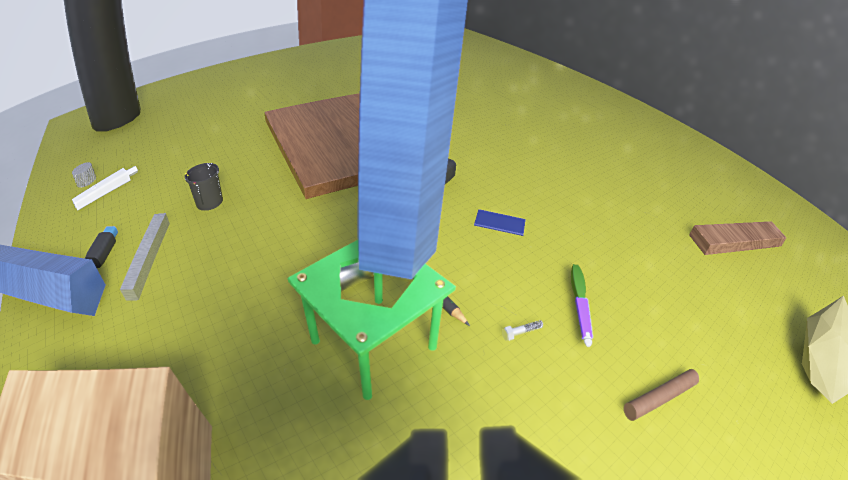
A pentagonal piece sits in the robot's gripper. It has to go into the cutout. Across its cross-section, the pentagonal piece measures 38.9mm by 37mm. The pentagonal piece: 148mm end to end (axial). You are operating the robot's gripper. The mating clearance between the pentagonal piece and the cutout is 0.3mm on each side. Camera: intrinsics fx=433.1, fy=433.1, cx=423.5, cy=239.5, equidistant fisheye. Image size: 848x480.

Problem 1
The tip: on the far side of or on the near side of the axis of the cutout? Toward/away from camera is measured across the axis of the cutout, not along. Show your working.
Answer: Tip at (393, 252), cutout at (374, 278)
Gap along the axis ≈ 13.2 mm
Pushed straight in, it lands at (393, 272)
Its miss has a component of 6.0 px to the far side
Scale that way ≈ 1.46 px/mm
Offset = 6.0 / 1.46 = 4.1 mm
Answer: far side

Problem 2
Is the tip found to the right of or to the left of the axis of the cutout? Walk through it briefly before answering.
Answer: Tip at (393, 252), cutout at (374, 278)
Gap along the axis ≈ 13.2 mm
Pushed straight in, it lands at (393, 272)
Its miss has a component of 18.6 px right
Scale that way ≈ 2.05 px/mm
Offset = 18.6 / 2.05 = 9.1 mm
Answer: right

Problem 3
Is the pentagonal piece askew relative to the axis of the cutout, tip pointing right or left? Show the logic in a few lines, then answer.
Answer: Tip at (393, 252)
50 mm back along its center line: (399, 155)
If it were straight, that would be at (394, 159)
The difference has a component of 4.7 px right
At about 2.47 px/mm, that's 4.7 / 2.47 = 1.9 mm
Its rear end leans asin(1.9 / 50) = 2° that way, so its tip points left
Answer: left

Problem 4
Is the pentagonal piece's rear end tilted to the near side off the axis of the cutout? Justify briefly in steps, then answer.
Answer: If it were straight, the pentagonal piece would be seen about 48° from end-on
It's seen about 52° from end-on
Its rear end leans 52 - 48 = 4° to the far side, so its tip points to the near side
Answer: no
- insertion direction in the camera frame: [-0.06, 0.76, 0.65]
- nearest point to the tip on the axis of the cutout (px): (374, 258)
